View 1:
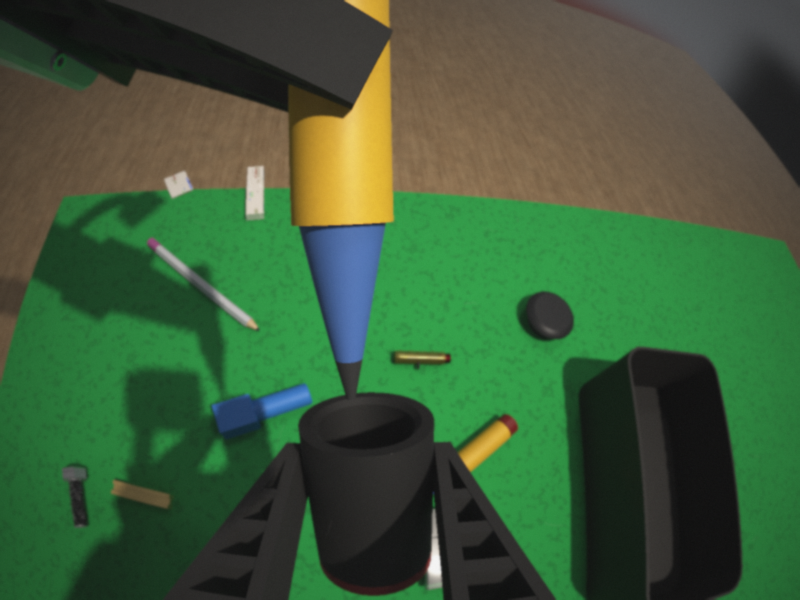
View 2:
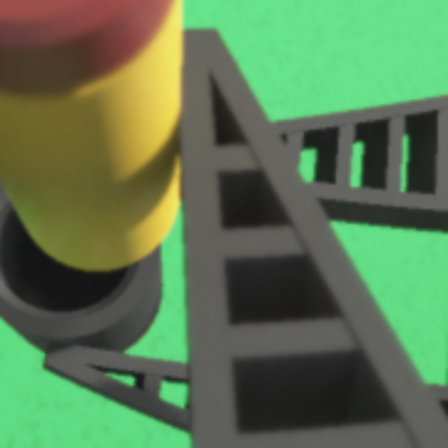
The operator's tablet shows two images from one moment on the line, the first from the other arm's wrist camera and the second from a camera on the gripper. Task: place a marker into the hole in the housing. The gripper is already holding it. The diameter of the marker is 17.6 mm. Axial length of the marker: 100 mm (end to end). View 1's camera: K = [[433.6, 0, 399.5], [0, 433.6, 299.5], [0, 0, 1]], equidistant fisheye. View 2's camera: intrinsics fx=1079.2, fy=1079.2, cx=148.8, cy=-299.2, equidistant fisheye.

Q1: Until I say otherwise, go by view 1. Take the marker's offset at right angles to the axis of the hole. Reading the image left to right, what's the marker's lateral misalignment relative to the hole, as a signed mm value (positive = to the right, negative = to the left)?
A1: -2.7 mm
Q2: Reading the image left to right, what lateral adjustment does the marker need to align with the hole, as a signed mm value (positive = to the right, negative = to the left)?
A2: +2.7 mm
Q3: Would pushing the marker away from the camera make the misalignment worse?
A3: No
